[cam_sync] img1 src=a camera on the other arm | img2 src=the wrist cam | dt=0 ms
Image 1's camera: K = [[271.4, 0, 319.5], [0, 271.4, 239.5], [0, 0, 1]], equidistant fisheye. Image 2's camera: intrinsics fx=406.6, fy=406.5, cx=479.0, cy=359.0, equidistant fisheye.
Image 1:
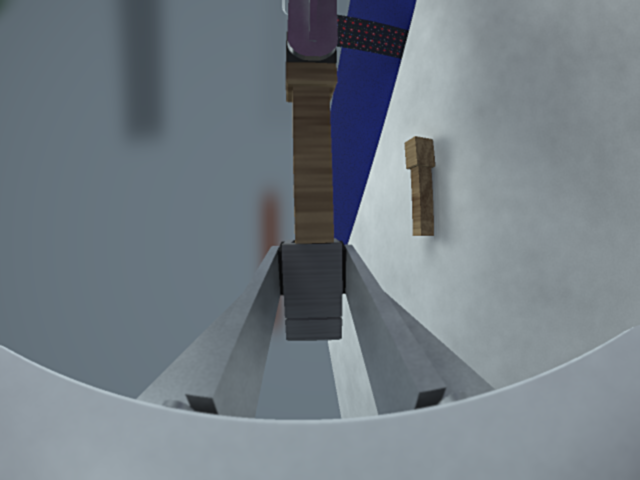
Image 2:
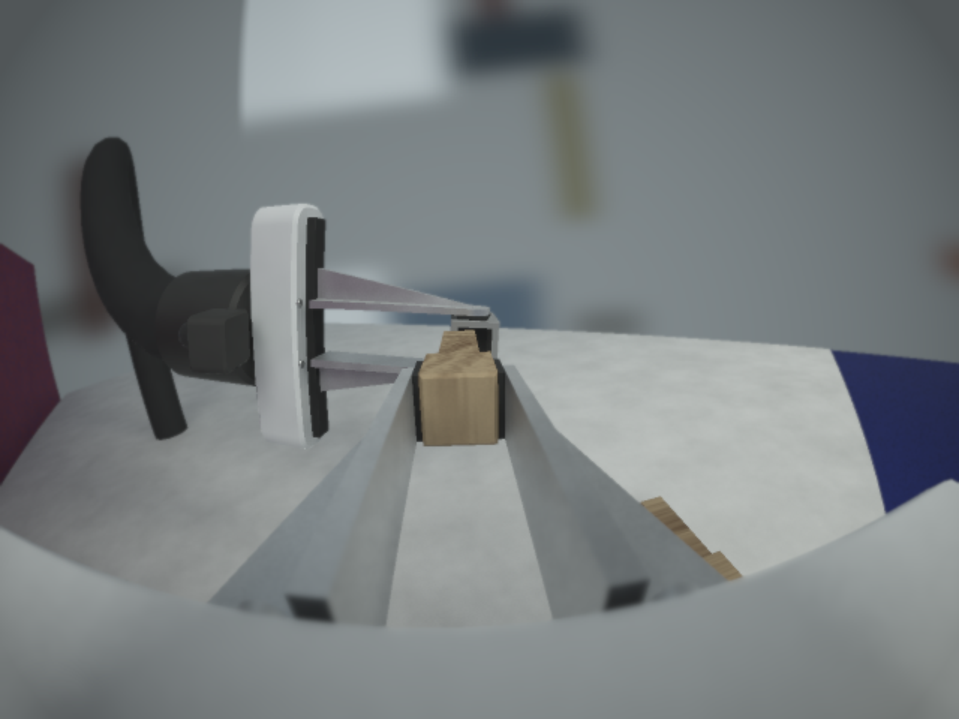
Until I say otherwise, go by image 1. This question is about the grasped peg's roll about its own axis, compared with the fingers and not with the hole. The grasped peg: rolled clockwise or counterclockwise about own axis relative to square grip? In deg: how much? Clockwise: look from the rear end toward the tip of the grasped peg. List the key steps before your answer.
Across its tip, its midline runs from [295, 242] to [331, 240]
Square in the fingers, that would run from [295, 242] to [331, 240]
So it's rolled about 0°
Answer: 0°

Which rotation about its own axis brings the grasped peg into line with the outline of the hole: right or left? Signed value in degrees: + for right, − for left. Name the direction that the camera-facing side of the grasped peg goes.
-4

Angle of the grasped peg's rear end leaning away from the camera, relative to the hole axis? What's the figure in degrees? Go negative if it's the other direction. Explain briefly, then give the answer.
Tip at [313, 241]
50 mm back along its center line: [310, 124]
If it were straight, that would be at [311, 124]
The difference has a component of 0.5 px towards the camera
At about 0.79 px/mm, that's 0.5 / 0.79 = 0.6 mm
Its rear end leans asin(0.6 / 50) = 1° that way, so its tip points away from the camera
Answer: -1

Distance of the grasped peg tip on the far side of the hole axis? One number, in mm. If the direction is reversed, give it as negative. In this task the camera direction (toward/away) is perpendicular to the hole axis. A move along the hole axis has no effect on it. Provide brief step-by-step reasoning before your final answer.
Tip at [313, 241], hole at [311, 240]
Gap along the axis ≈ 0.3 mm
Pushed straight in, it lands at [313, 242]
Its miss has a component of 1.3 px towards the camera
Scale that way ≈ 0.18 px/mm
Offset = 1.3 / 0.18 = 7.2 mm
Answer: -7.2

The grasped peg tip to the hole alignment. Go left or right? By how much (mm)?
Left, 0.7 mm
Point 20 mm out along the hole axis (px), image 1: [310, 195]
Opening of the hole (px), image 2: [474, 345]
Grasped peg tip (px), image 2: [459, 345]
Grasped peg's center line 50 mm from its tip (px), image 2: [459, 371]
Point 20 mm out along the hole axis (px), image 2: [476, 353]
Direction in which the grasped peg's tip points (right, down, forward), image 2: [-0.05, -0.22, 0.97]
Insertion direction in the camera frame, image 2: [-0.06, -0.23, 0.97]
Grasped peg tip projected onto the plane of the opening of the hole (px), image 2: [459, 345]
